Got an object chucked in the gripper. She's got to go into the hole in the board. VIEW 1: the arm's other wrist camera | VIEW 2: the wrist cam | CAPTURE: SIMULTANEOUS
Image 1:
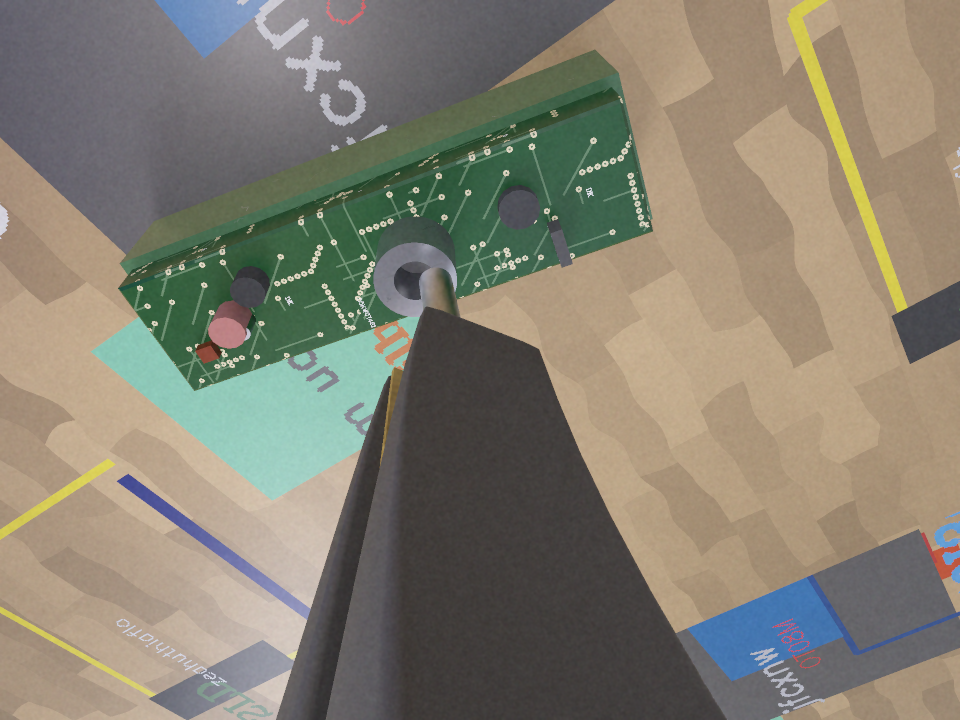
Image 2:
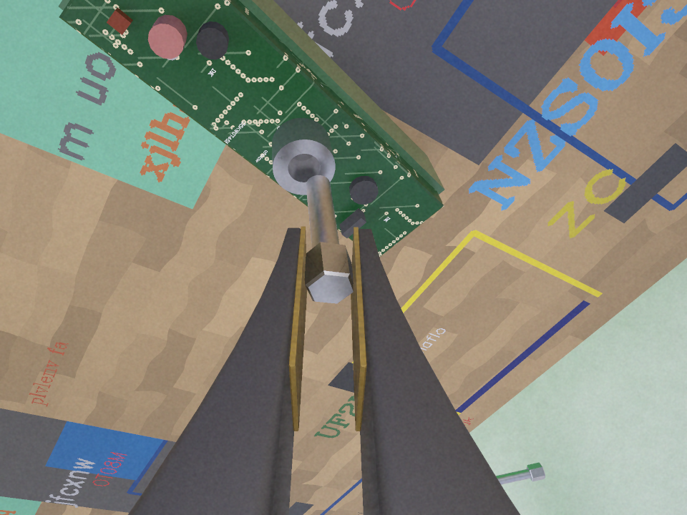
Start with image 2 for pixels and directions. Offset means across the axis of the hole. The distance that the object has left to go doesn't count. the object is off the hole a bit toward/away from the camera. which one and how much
away, 3 mm
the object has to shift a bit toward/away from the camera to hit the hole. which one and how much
toward, 3 mm
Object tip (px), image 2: (318, 185)
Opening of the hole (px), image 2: (304, 168)
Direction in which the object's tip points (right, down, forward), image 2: [-0.11, -0.71, 0.70]
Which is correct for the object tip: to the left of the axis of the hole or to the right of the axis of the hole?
Right
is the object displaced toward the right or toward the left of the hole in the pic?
toward the right
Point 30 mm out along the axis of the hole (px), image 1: (412, 378)
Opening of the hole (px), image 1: (415, 281)
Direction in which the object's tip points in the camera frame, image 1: [-0.15, -0.59, 0.79]
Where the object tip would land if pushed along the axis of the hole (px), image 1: (435, 272)
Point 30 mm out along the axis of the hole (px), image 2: (314, 246)
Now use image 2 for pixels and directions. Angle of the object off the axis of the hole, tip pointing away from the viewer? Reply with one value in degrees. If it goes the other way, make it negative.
-5.5
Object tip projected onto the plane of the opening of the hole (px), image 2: (316, 177)
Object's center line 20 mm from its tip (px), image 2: (325, 243)
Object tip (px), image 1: (435, 282)
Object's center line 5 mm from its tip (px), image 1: (438, 297)
